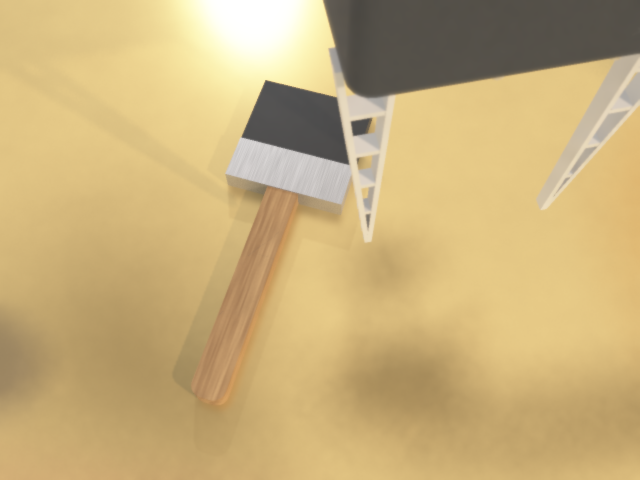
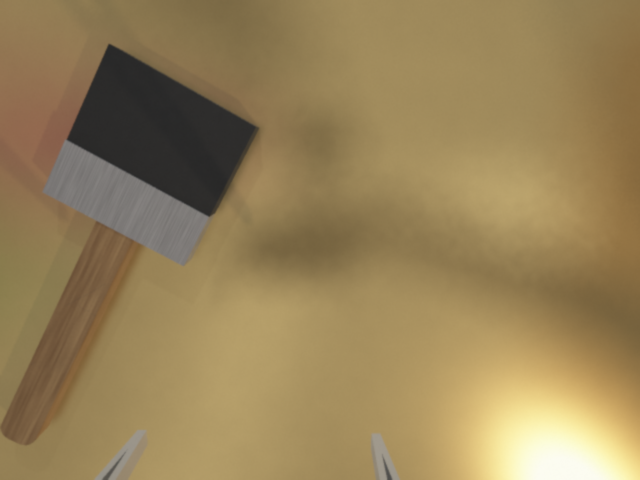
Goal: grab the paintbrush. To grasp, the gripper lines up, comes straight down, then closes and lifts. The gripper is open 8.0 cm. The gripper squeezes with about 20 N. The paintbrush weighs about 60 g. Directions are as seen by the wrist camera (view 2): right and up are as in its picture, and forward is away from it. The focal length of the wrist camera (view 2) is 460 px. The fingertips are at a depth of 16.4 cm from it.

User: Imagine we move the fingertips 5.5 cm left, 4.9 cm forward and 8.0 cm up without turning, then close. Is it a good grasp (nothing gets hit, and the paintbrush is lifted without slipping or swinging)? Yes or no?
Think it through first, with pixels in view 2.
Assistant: Open fingertips: (68, 220) and (241, 222)
Their height above the table: 0.6 cm
Way in: clear.
The fingers overlap it by 0.7 cm from their tips.
Width at the pads: 5.2 cm
Once gripped, the pads press on it about 30° from head-on.
Weight: about 60 g
Center of mass: (122, 223), 0.9 cm horizontally from the middle of where it's gripped
The pads can hold that.
Answer: Yes

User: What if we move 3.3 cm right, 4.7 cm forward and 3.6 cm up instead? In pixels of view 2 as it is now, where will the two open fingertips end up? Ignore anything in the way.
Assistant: (257, 315) and (431, 318)

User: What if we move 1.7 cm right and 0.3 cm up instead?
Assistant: (195, 428) and (419, 432)

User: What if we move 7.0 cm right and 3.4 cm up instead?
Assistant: (342, 342) and (566, 345)

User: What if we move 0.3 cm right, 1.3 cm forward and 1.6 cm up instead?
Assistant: (168, 380) and (375, 383)
